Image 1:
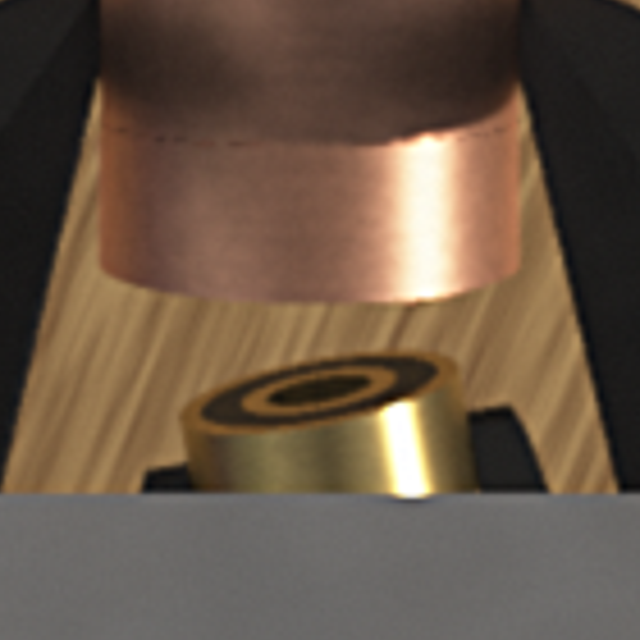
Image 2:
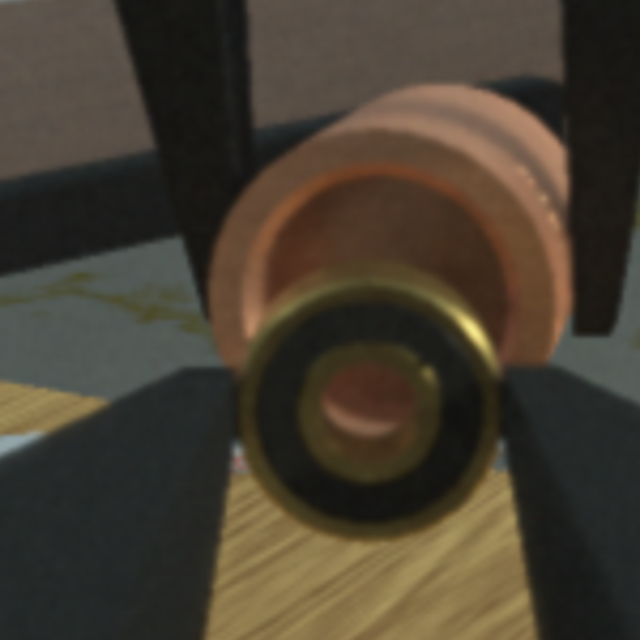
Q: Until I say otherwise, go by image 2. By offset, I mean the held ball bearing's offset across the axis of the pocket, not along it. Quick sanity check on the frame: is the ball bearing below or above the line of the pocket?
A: Below
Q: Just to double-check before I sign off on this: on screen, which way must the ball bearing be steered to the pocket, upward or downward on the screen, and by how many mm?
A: Upward, 4.2 mm
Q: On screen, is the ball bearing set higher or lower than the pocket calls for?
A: lower
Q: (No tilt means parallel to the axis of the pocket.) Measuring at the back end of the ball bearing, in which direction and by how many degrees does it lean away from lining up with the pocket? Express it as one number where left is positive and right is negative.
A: -10.0°
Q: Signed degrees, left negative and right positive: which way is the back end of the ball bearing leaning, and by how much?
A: +10.0°
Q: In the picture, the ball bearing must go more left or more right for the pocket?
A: More left
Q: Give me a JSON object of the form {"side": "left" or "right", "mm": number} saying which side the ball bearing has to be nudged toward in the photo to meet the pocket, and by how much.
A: {"side": "left", "mm": 0.8}
